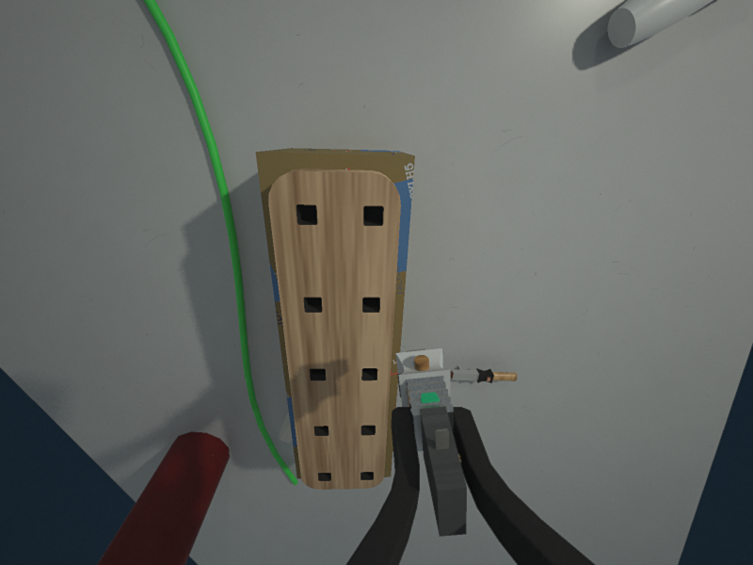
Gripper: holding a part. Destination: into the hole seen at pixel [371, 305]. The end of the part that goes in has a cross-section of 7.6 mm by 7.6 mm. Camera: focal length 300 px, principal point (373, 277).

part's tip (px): (416, 357)

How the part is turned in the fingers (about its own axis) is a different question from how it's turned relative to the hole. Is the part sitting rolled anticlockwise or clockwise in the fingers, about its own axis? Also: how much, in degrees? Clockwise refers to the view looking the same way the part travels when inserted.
8° anticlockwise
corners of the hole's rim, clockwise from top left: (362, 297), (380, 297), (379, 312), (362, 312)
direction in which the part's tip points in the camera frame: [-0.02, -0.41, 0.91]

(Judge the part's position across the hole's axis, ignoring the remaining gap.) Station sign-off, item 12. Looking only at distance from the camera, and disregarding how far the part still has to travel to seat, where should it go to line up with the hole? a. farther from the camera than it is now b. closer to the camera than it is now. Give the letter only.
b
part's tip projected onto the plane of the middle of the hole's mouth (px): (406, 316)

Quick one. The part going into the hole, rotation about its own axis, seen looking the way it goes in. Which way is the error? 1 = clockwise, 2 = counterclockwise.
2

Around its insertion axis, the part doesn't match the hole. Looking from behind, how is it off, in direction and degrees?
Counter-clockwise by 8°
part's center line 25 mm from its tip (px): (429, 410)
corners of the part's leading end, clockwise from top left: (406, 350), (426, 348), (427, 363), (407, 366)
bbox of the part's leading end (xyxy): [406, 348, 427, 366]
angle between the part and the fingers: 0°

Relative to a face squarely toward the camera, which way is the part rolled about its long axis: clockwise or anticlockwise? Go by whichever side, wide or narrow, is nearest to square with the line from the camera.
clockwise

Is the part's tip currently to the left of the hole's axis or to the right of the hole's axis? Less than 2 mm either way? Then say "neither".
right

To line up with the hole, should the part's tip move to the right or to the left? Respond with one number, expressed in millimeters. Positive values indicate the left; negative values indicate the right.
15.3
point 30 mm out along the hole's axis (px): (373, 345)
